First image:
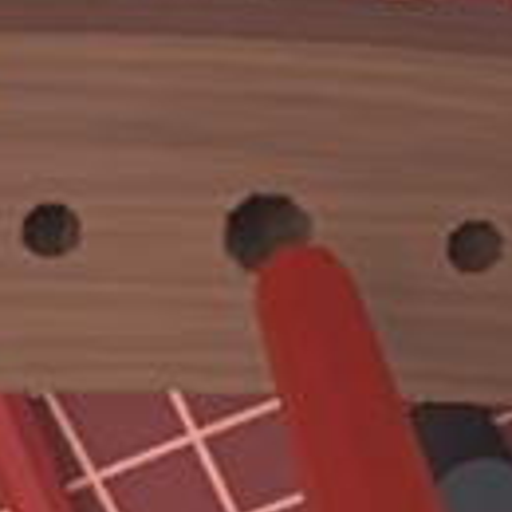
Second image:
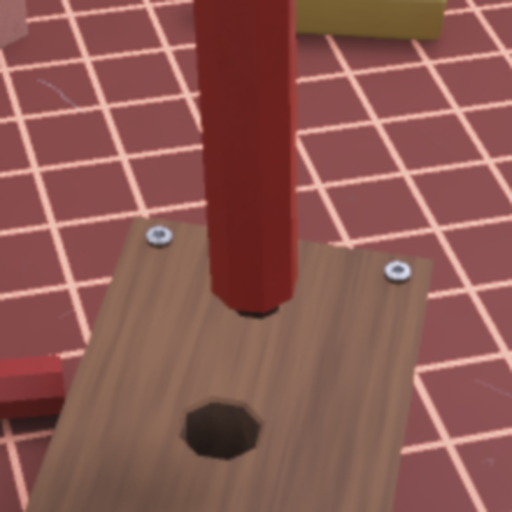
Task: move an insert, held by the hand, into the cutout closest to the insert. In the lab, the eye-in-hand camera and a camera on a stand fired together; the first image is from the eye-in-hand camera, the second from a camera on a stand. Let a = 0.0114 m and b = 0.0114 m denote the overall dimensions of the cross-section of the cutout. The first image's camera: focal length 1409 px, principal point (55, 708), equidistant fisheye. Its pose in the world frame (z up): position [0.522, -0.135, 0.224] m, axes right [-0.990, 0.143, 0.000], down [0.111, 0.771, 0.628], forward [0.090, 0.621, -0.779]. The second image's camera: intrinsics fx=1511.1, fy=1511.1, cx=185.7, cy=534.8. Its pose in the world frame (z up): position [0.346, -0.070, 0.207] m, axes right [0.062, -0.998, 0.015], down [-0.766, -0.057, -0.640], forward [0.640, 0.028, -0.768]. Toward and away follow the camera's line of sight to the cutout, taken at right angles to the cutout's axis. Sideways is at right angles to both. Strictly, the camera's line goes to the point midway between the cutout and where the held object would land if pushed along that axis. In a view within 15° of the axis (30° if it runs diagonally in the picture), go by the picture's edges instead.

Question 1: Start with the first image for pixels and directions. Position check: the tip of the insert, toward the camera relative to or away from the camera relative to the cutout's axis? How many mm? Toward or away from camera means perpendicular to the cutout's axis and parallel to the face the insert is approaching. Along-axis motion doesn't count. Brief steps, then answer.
The first image: tip at (302, 289), cutout at (267, 235)
The second image: tip at (254, 284), cutout at (220, 427)
Let g be the gap along the axis, d the offset away from the first image's camera, and s the offset to the right in the first image
s ≈ 1.5 mm
In the first image it looks 7.2 mm out along the axis: 0.36 g + 0.93 d - 0.01 s = 7.2
In the second image it looks 19.5 mm out along the axis: 0.69 g - 0.2 d - 0.69 s = 19.5
Solving: g = 28.8 mm, d = -3.4 mm
Final answer: 3.4 mm toward
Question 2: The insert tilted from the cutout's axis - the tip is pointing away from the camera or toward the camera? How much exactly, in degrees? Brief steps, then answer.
Tip at (302, 289)
30 mm back along its center line: (346, 425)
If it were straight, that would be at (349, 404)
The difference has a component of 19.1 px away from the camera
At about 8.99 px/mm, that's 19.1 / 8.99 = 2.1 mm
Its tail end leans asin(2.1 / 30) = 4° that way, so its tip points toward the camera
Final answer: 4° toward
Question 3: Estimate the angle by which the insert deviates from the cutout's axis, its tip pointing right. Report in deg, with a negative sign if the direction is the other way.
2
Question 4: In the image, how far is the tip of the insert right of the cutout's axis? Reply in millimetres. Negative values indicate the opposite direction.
1.5
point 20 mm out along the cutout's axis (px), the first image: (289, 290)
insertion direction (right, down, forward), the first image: [0.00, -0.63, 0.78]
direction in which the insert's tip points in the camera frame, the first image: [0.00, -0.69, 0.73]
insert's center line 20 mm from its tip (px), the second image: (250, 159)
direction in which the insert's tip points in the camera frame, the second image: [0.06, 0.65, 0.76]
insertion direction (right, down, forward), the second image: [-0.02, 0.64, 0.77]
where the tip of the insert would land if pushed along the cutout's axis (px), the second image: (244, 431)
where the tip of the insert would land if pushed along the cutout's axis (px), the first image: (269, 209)
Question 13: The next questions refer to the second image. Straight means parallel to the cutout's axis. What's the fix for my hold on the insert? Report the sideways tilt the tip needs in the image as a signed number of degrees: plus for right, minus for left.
-4°
